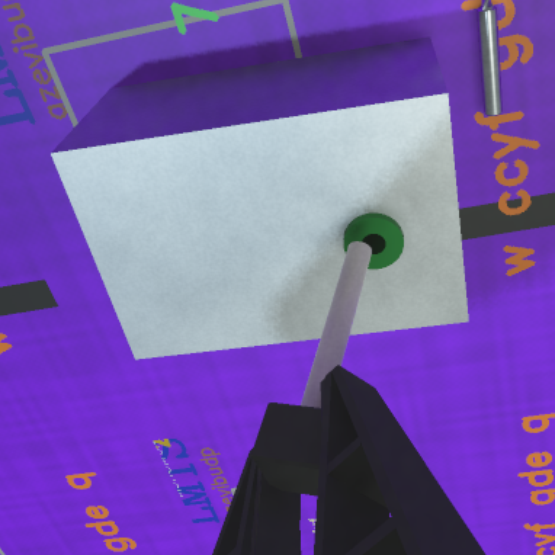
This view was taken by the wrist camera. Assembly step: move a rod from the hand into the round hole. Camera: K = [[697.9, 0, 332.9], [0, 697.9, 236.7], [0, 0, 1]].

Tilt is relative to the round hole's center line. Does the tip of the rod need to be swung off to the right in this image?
No.

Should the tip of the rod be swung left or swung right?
It should be swung left.

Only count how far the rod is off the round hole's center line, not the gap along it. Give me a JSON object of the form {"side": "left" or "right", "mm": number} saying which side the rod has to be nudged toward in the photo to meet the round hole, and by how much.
{"side": "right", "mm": 3}

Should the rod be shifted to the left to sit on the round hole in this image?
No

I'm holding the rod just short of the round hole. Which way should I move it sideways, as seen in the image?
Right.

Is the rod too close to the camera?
Yes.

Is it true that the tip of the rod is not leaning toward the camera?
No

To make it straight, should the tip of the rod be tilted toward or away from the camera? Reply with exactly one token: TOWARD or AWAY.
AWAY

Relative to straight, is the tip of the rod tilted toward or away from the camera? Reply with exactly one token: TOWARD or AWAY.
TOWARD
